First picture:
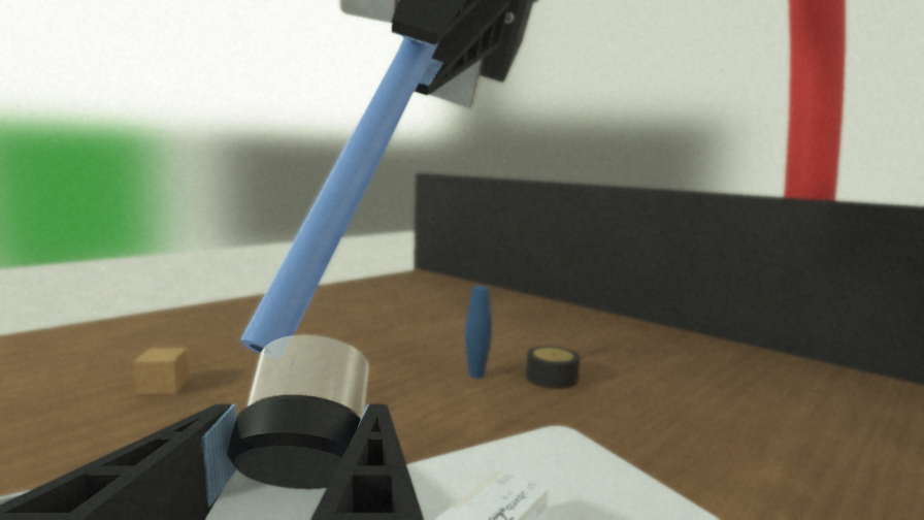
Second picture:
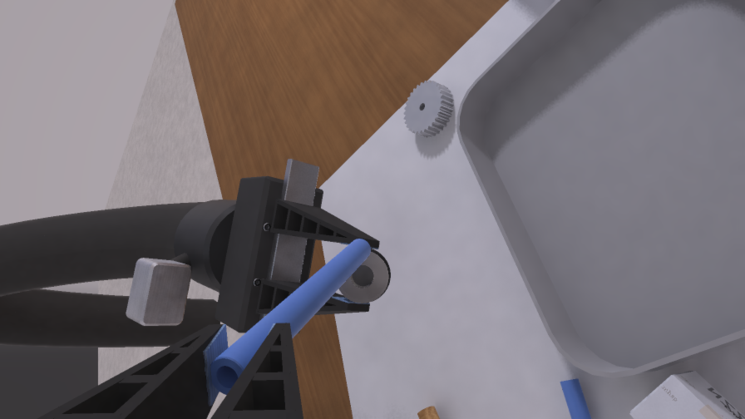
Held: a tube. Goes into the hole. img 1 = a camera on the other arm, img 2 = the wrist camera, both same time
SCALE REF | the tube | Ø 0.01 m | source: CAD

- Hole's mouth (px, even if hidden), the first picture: [315, 363]
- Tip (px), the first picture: [261, 349]
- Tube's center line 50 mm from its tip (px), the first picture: [349, 178]
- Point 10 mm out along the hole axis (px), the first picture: [322, 327]
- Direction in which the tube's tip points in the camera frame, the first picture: [-0.32, 0.84, -0.44]
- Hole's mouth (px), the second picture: [362, 276]
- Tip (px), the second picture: [360, 249]
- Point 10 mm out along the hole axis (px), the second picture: [361, 277]
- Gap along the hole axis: 0.0020 m
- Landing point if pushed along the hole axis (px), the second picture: [360, 249]
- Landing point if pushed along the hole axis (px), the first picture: [259, 357]

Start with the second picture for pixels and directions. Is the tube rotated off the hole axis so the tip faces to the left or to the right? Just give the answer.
Right

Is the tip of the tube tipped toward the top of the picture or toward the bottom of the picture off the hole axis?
Up

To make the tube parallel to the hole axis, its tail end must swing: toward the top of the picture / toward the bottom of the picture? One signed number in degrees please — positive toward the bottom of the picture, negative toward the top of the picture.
-16

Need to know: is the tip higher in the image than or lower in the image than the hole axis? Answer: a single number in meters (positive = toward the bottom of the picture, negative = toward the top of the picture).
-0.0124

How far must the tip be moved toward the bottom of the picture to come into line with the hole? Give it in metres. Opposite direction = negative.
0.0124

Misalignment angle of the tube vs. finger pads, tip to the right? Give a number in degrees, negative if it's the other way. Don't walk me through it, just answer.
15

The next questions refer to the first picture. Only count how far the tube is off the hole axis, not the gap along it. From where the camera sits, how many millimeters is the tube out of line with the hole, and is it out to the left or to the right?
12.4 mm, to the left

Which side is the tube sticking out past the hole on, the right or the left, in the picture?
left
